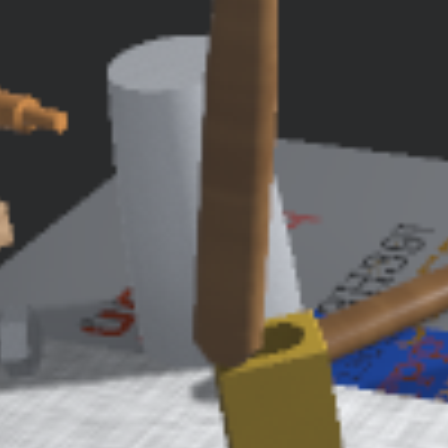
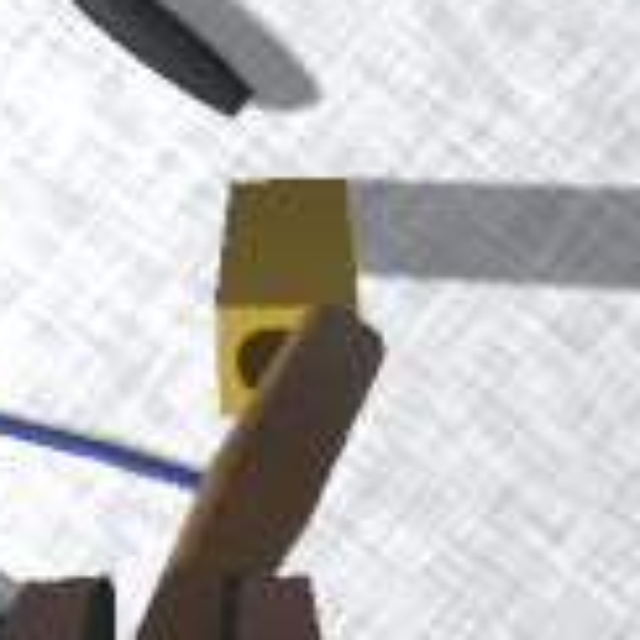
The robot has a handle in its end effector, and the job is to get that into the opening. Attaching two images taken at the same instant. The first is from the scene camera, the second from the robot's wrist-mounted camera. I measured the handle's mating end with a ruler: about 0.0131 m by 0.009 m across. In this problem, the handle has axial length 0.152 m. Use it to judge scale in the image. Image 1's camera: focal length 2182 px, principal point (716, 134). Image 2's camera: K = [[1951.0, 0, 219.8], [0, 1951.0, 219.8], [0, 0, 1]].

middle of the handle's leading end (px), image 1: (226, 358)
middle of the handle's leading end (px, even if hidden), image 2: (345, 332)
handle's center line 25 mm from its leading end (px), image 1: (232, 239)
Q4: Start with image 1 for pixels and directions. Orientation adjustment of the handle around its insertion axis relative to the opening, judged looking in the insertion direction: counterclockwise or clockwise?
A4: counterclockwise
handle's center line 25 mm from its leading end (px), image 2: (312, 394)
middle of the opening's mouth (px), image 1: (266, 340)
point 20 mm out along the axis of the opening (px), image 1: (250, 249)
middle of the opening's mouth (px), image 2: (287, 362)
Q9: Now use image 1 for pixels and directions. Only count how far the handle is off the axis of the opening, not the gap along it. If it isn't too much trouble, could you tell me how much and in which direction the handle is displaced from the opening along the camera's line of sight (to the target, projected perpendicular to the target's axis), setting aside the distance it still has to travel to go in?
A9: 5.3 mm toward the camera
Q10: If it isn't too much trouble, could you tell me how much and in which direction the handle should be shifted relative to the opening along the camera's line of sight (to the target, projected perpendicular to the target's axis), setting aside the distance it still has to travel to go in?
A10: 5.3 mm away from the camera
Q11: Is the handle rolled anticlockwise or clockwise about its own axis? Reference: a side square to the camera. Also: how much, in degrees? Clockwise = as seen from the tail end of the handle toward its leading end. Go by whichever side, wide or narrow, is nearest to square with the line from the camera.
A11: Hard to tell from this view: somewhere between 44 degrees clockwise and 14 degrees clockwise. A closer look or another angle would help.
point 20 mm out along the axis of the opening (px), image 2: (287, 413)
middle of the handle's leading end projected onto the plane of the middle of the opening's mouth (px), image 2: (345, 330)
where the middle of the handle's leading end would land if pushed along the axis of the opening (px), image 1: (227, 362)
